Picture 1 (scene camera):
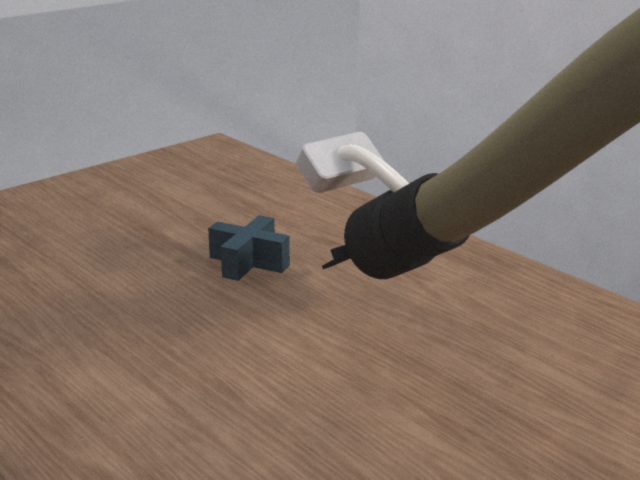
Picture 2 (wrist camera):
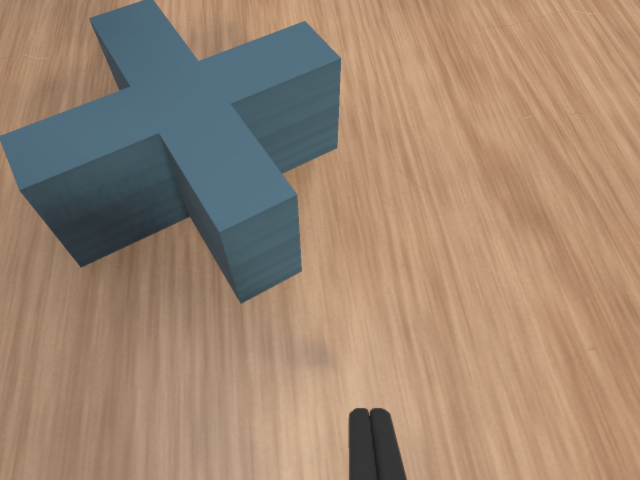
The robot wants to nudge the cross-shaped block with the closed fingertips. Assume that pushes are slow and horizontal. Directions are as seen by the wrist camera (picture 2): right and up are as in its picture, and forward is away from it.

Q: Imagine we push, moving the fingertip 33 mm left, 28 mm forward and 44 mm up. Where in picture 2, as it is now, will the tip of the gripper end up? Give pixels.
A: (232, 208)

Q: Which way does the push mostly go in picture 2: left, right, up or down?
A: up

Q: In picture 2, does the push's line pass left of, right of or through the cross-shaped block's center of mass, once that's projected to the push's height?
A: Through it

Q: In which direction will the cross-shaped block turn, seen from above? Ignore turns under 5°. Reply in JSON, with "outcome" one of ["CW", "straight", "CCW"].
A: {"outcome": "straight"}
